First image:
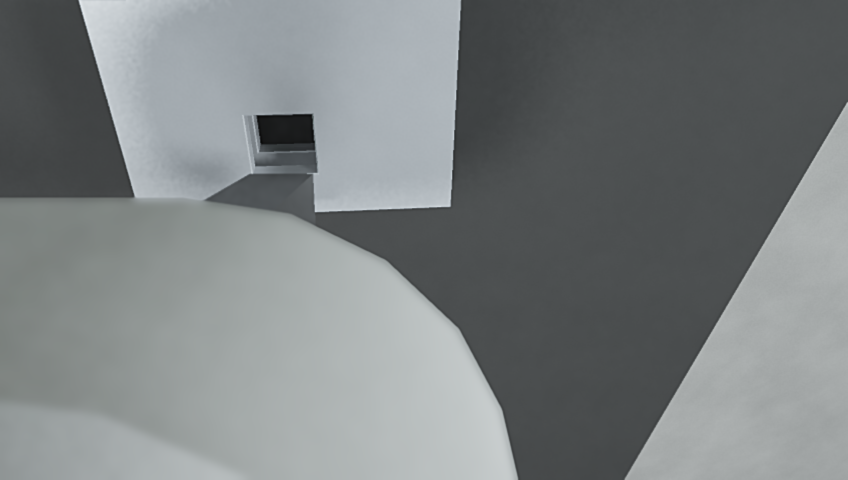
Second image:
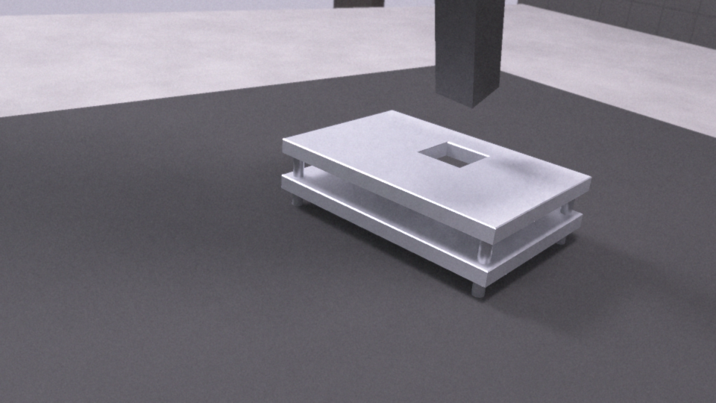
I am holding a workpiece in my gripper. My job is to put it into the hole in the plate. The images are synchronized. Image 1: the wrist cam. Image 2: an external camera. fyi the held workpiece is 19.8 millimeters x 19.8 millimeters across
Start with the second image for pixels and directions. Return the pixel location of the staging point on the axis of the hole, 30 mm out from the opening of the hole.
x=462, y=88

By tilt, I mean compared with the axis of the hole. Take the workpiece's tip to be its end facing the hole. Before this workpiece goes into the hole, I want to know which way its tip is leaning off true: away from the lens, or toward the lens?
Away from the lens

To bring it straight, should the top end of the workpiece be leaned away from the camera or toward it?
Lean it 20 degrees away from the camera.

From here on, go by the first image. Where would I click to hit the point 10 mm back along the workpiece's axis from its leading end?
x=276, y=211

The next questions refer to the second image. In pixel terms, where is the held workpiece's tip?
x=467, y=89

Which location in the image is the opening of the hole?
x=453, y=154

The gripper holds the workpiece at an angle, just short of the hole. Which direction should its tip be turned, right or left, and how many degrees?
Left, 5 degrees

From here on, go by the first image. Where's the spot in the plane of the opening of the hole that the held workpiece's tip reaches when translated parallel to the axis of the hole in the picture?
x=289, y=163

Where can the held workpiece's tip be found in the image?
x=283, y=204

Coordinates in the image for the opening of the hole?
x=281, y=145

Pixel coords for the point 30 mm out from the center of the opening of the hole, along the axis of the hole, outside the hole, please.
x=273, y=189

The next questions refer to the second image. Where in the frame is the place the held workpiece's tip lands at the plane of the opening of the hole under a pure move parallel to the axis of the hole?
x=458, y=149

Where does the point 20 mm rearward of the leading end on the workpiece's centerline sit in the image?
x=468, y=50

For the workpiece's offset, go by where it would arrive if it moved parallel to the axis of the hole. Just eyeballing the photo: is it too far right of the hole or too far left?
It's too far right.

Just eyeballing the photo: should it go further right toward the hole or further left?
It should go further left.

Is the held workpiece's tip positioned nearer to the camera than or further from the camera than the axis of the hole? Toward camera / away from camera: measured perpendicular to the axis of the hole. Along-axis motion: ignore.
Further
